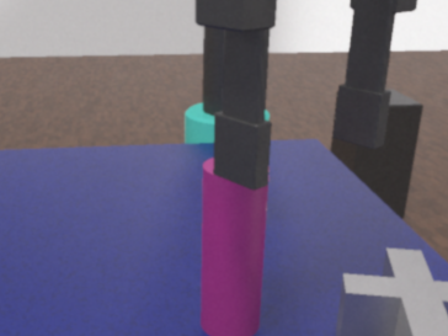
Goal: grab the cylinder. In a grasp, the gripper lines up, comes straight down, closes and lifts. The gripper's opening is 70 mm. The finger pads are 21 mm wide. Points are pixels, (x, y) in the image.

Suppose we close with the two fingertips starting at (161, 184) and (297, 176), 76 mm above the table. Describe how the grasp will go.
It's held firmly, and lifts cleanly.
